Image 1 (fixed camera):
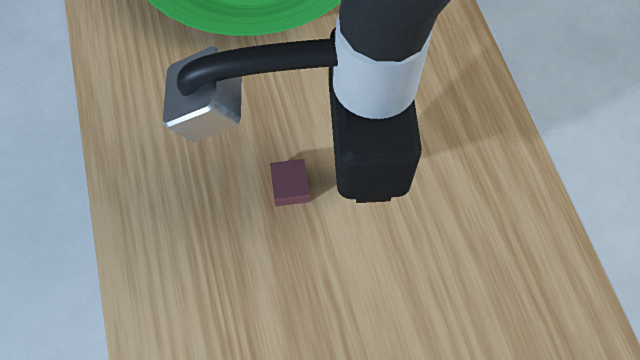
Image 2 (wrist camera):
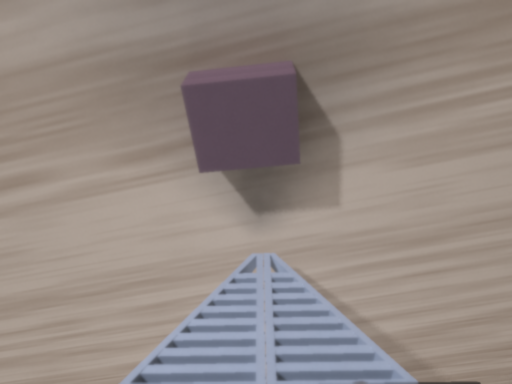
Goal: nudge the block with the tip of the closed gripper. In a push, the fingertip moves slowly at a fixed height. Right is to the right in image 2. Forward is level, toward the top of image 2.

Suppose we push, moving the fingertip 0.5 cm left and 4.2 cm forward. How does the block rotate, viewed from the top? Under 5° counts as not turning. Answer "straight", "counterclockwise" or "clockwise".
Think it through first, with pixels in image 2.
The push goes from (263, 258) to (248, 142).
In image 2, it goes mostly up.
The center of mass is at (244, 117).
The push's line passes through the center of mass.
Pushing up, through the center of mass, slides it with almost no turn.
Answer: straight

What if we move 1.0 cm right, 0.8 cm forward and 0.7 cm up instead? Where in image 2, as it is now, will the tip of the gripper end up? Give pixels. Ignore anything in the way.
(296, 254)

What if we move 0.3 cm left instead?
(253, 258)
